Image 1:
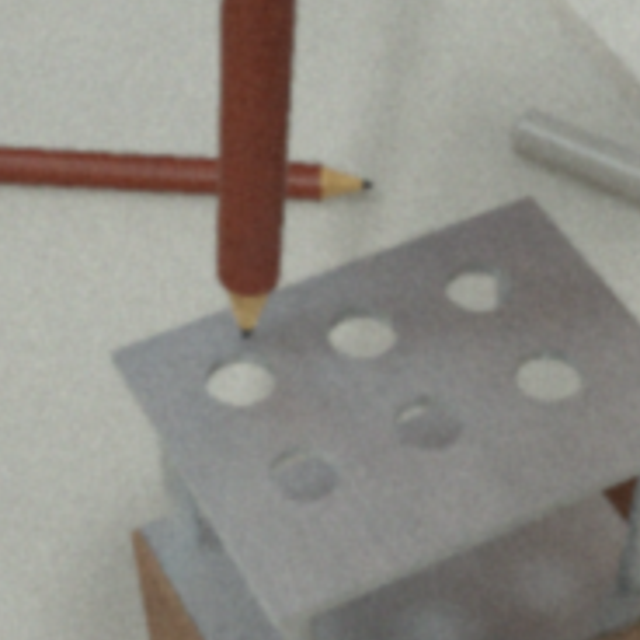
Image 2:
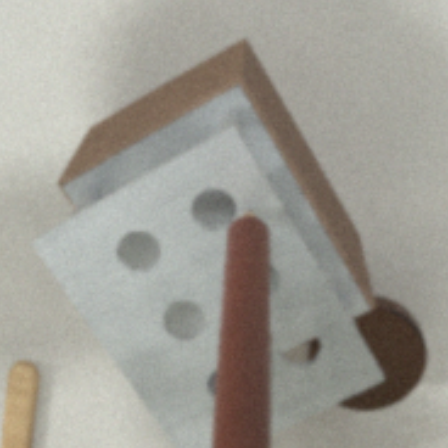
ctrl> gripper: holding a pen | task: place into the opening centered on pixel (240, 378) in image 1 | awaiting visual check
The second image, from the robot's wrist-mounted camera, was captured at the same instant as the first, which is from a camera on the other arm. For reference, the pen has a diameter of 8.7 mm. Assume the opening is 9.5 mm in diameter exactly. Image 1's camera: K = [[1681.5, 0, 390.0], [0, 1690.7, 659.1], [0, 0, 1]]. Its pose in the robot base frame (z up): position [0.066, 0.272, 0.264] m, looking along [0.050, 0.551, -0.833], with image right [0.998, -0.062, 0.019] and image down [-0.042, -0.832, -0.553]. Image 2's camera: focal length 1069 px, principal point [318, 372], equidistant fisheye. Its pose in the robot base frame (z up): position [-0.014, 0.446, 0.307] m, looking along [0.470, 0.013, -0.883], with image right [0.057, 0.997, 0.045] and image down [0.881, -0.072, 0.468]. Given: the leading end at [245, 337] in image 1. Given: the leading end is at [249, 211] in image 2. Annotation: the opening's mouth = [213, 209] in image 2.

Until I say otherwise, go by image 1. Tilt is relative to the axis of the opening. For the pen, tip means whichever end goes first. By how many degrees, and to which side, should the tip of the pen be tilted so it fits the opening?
5° to the right
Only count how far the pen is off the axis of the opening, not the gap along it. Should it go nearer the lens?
Yes
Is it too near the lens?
No
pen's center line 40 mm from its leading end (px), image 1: [255, 96]
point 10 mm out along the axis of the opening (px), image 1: [236, 325]
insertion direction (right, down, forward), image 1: [-0.02, 0.55, 0.83]
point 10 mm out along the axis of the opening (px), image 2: [211, 226]
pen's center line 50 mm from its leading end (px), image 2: [245, 331]
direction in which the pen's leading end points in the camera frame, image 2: [-0.04, -0.54, 0.84]
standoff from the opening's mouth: 0 mm
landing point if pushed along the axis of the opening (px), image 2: [249, 210]
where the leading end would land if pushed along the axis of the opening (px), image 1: [246, 338]
